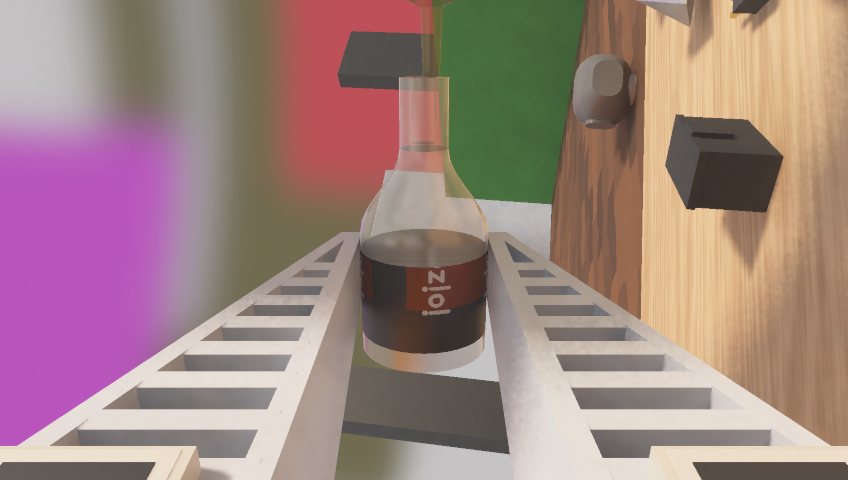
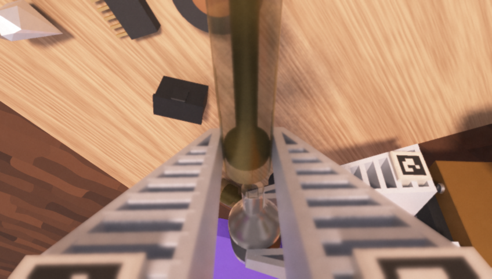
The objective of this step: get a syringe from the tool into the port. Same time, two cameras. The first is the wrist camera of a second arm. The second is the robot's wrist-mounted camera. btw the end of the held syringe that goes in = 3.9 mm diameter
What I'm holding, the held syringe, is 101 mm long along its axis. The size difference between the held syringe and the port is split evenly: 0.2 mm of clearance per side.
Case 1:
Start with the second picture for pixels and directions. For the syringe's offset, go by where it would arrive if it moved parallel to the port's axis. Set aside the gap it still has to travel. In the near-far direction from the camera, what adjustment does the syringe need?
Move it nearer the camera.

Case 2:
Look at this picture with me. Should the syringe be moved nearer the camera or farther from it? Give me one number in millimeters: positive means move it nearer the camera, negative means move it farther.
+1.4 mm

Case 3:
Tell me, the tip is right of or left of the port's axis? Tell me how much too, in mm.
1.9 mm left

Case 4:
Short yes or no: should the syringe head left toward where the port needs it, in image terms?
No

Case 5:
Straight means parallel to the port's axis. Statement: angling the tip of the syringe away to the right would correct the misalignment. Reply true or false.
true

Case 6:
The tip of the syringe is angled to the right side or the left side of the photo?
It is angled to the left side.

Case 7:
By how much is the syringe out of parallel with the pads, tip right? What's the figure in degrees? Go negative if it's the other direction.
0.0

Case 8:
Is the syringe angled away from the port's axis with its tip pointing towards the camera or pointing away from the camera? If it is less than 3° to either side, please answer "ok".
ok

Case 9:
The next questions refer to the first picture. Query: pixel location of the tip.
(431, 75)

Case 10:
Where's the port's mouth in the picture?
(423, 77)

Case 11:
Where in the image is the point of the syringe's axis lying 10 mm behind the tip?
(431, 18)

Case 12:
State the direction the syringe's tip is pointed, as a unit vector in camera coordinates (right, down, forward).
[0.00, 0.95, 0.32]

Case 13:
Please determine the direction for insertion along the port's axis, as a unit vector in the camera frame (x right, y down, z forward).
[0.00, 0.96, 0.29]

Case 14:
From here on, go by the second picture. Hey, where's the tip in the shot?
(247, 185)

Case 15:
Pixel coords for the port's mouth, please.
(252, 188)

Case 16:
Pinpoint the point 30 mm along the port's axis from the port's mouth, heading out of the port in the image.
(249, 141)

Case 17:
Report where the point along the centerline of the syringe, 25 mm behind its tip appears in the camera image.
(247, 147)

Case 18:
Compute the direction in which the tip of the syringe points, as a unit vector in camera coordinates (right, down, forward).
[0.01, 0.63, 0.78]

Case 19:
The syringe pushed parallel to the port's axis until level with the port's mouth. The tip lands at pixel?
(247, 186)

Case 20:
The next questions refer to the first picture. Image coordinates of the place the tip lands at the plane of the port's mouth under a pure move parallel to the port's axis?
(431, 76)

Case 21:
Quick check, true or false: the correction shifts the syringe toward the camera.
True

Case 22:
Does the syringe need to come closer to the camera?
Yes.

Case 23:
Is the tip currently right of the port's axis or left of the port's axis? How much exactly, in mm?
1.3 mm right

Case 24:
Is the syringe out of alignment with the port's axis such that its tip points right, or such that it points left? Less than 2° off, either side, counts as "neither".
neither
